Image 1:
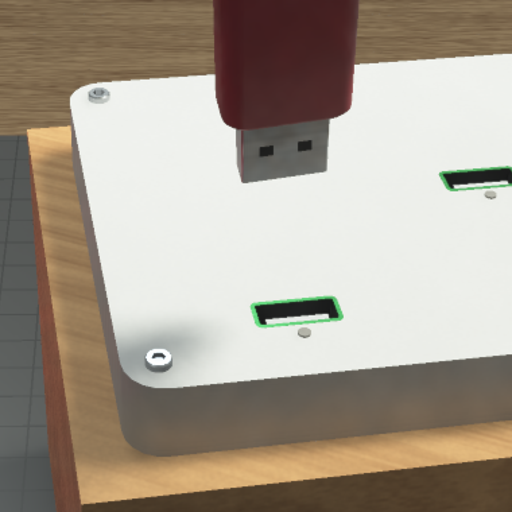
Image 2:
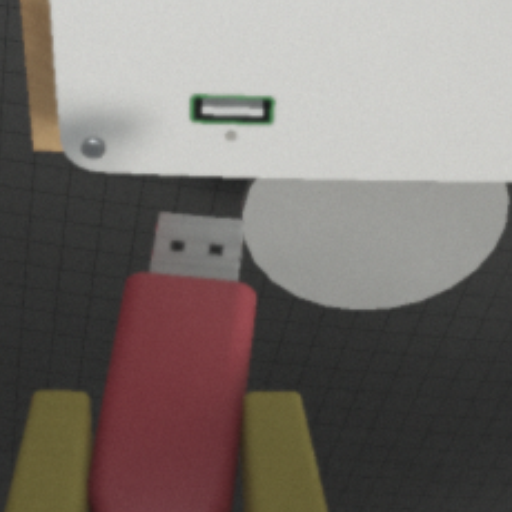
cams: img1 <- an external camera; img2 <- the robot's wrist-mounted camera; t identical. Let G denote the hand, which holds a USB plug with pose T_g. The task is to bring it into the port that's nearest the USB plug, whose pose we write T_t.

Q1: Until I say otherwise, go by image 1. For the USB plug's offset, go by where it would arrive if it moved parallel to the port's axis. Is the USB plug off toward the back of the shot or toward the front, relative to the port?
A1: Toward the front
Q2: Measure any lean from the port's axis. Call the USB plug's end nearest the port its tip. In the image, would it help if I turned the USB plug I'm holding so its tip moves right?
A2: No
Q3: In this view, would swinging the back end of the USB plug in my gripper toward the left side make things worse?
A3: Yes
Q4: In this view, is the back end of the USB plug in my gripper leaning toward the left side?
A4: Yes
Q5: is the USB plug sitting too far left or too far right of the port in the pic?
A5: too far left
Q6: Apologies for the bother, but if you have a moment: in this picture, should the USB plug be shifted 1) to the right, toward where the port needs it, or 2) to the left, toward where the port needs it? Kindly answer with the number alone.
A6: 1
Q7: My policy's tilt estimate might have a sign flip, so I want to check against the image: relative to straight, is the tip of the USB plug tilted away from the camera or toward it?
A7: The tip is tilted away from the camera.
